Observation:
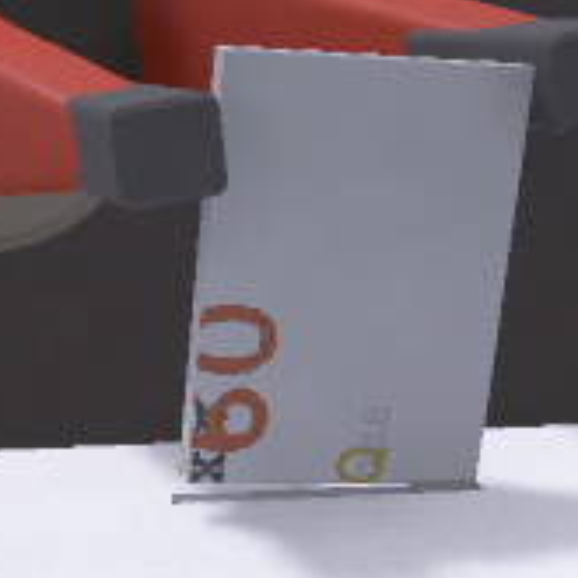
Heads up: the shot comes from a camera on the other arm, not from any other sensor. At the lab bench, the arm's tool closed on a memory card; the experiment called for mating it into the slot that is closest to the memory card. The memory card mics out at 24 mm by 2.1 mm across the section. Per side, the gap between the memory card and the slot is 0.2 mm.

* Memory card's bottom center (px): [329, 480]
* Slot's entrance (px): [325, 492]
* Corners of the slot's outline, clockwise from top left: [171, 494], [478, 481], [483, 490], [172, 503]
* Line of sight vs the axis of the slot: 73°
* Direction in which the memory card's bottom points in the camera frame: [-0.07, 0.94, 0.32]
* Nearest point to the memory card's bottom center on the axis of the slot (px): [325, 473]
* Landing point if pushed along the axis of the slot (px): [329, 499]
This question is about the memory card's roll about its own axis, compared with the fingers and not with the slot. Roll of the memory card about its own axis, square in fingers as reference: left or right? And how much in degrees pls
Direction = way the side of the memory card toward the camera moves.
0°
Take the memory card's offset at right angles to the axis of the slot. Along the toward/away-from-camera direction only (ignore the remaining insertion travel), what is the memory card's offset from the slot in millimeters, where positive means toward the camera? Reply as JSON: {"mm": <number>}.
{"mm": 2}
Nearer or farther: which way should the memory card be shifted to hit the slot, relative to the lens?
Farther
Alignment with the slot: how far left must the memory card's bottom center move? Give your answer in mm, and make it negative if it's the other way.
0
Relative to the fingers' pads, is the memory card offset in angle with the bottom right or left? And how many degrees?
12° left
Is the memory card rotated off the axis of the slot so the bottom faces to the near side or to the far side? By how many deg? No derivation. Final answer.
1° to the near side
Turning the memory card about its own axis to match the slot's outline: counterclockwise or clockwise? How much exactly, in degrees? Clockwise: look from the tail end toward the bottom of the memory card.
15° clockwise
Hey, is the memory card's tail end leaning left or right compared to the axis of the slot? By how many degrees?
7° right
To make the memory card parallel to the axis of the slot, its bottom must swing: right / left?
Right
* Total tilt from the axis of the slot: 7°
